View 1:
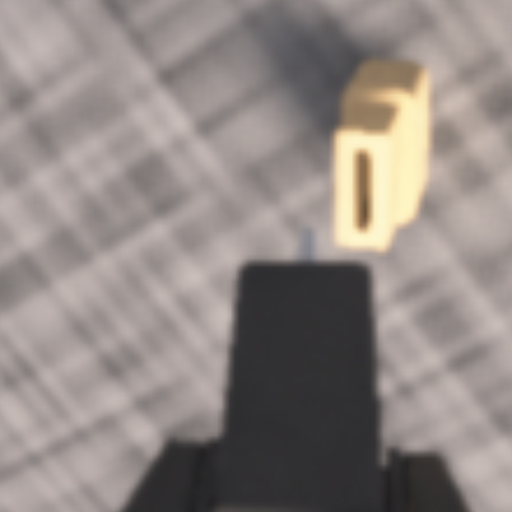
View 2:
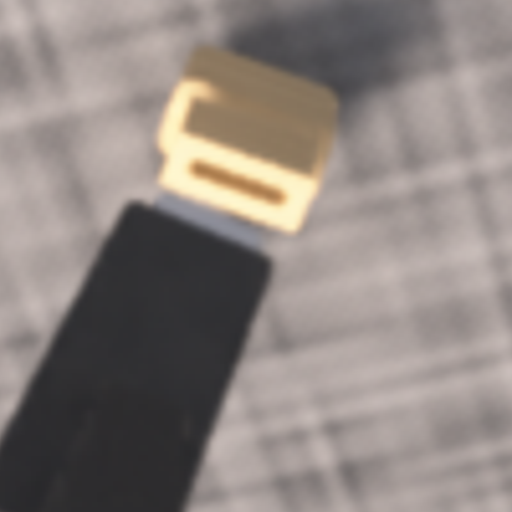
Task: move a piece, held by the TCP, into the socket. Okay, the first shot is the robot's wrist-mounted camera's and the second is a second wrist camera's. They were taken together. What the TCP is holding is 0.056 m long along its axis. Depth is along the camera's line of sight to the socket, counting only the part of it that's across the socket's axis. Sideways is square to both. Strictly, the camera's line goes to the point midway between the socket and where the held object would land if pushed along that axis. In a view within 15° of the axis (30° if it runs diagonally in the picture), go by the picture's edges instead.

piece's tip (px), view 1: (307, 265)
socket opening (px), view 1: (362, 191)
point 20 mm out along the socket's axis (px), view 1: (334, 251)
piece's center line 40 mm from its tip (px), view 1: (302, 463)
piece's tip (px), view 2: (210, 219)
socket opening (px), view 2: (237, 182)
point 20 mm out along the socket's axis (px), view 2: (221, 256)
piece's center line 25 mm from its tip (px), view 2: (145, 363)
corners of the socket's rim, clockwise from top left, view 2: (191, 155), (290, 191), (283, 209), (184, 174)
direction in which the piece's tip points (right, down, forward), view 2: [0.09, -0.43, 0.90]
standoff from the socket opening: 19.6 mm
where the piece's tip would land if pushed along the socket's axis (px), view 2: (227, 149)
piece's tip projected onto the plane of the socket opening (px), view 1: (336, 205)

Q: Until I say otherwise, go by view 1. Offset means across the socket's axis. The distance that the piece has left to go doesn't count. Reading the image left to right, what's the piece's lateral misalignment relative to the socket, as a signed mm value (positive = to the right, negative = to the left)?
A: -2.4 mm

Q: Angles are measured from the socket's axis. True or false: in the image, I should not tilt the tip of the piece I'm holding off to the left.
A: True

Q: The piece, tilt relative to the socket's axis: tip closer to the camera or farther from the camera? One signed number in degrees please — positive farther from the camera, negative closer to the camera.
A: -1

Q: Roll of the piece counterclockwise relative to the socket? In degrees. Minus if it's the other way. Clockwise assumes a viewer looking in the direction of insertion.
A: 0

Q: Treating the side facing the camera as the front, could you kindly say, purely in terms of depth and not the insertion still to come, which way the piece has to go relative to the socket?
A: Toward the front

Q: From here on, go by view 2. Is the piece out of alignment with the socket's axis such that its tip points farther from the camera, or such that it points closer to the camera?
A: closer

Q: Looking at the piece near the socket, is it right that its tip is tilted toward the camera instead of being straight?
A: Yes
